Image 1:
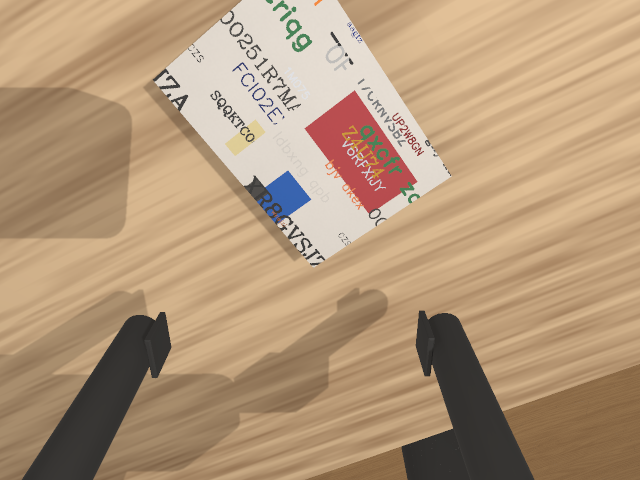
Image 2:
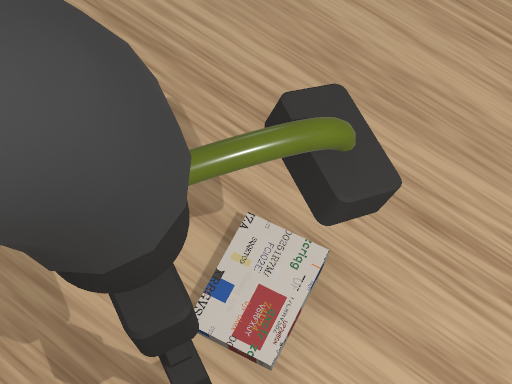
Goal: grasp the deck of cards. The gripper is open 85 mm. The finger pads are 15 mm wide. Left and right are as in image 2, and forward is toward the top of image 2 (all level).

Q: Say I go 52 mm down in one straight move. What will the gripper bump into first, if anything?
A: The table
